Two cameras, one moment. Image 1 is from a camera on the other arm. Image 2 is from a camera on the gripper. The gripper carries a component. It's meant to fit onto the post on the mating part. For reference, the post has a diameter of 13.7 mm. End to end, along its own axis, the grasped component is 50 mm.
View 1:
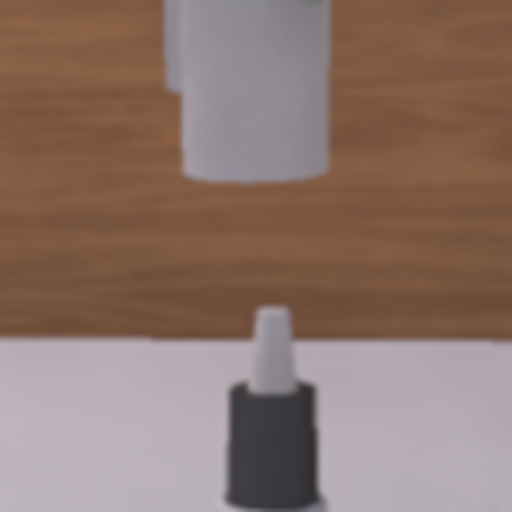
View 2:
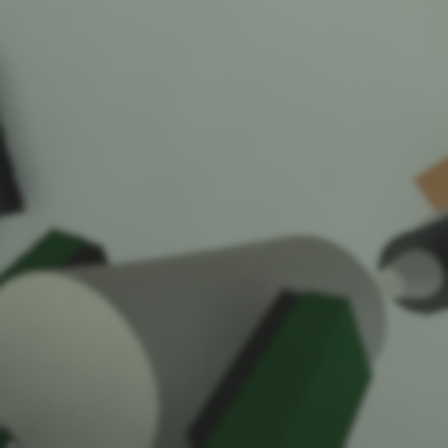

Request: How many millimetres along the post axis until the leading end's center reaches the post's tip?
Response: 17.8 mm
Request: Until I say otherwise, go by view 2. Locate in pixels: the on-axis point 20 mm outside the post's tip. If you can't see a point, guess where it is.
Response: (323, 305)
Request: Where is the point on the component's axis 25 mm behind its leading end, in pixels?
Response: (208, 340)
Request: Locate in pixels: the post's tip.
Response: (389, 283)
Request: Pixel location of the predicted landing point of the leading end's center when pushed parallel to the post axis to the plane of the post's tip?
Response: (372, 290)
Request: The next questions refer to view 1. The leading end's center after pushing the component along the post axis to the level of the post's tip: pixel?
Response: (255, 309)
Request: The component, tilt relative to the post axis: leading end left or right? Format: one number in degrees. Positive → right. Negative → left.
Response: 0
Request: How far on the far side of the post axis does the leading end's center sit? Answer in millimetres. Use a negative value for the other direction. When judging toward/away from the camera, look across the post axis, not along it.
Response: 1.3
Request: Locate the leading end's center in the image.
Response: (255, 173)
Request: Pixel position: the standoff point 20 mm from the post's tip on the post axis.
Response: (273, 156)
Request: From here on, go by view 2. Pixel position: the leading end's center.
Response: (313, 309)
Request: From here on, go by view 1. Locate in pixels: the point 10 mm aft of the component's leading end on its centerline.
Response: (255, 92)
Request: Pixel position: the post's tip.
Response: (273, 310)
